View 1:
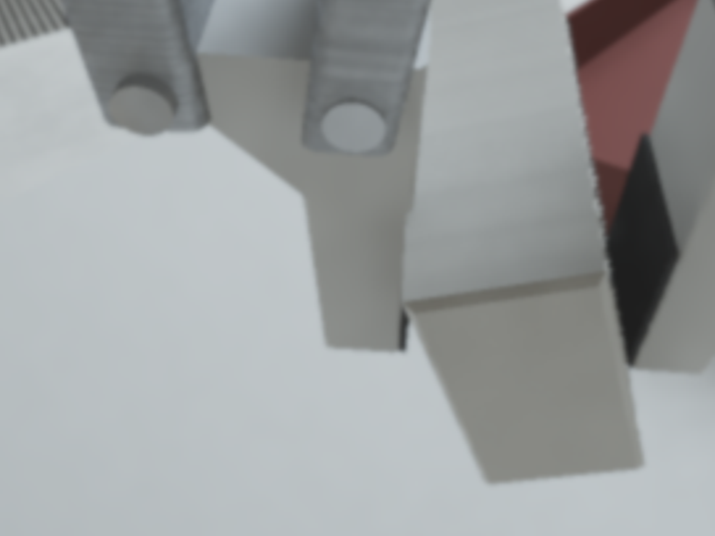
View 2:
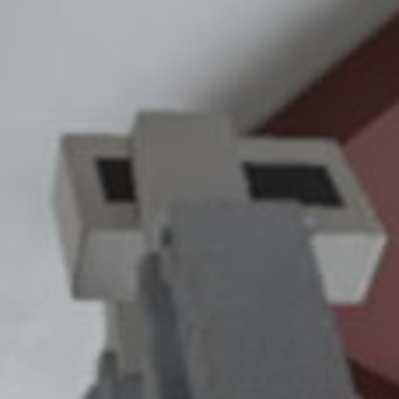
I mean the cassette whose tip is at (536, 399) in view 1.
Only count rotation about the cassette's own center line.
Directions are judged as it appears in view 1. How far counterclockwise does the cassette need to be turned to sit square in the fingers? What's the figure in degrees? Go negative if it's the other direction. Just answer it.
-19.9

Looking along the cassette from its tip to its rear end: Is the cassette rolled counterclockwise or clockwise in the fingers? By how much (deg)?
Counterclockwise, 19.9°
